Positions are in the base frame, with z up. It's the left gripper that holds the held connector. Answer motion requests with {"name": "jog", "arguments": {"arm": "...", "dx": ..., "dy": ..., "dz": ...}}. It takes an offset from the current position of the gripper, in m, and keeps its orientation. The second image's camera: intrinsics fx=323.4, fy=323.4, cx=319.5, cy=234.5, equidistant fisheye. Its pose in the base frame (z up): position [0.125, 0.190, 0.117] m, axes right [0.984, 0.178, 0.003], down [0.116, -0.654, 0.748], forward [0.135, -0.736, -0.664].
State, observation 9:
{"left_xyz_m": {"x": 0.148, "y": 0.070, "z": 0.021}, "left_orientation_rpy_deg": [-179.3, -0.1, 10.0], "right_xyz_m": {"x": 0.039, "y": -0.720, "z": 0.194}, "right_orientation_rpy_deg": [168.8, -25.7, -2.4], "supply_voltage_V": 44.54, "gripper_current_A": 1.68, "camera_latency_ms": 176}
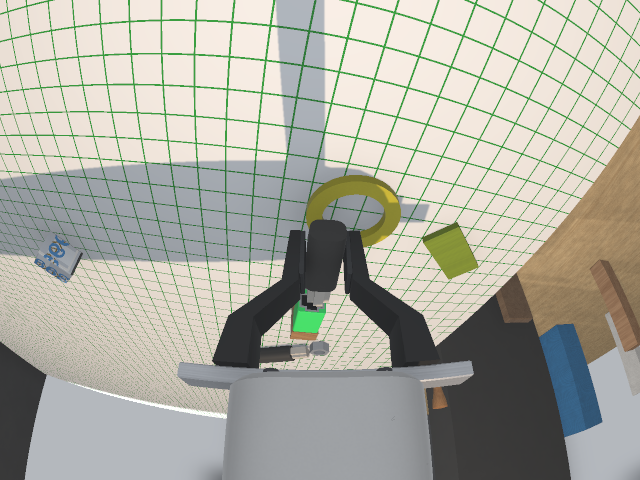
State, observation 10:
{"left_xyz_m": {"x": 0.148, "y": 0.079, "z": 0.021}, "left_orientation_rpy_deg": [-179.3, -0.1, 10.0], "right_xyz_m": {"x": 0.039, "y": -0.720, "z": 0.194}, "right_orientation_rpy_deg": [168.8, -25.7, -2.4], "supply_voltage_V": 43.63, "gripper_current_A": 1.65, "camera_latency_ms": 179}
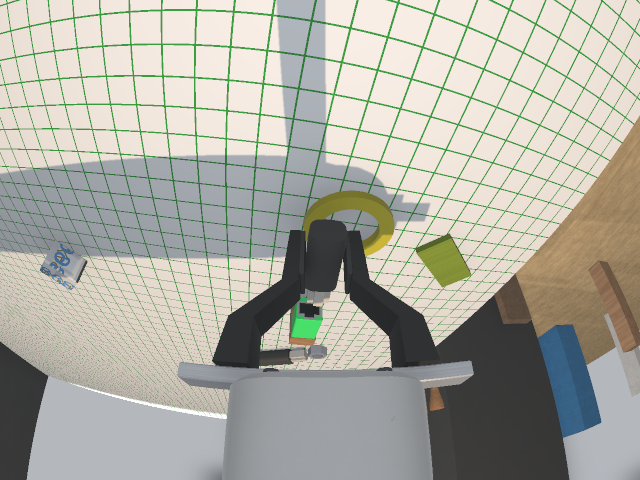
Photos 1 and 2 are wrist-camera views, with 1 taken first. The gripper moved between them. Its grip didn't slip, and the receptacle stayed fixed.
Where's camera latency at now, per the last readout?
179 ms

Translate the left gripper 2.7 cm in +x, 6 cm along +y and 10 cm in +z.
{"name": "jog", "arguments": {"arm": "left", "dx": 0.027, "dy": 0.060, "dz": 0.100}}
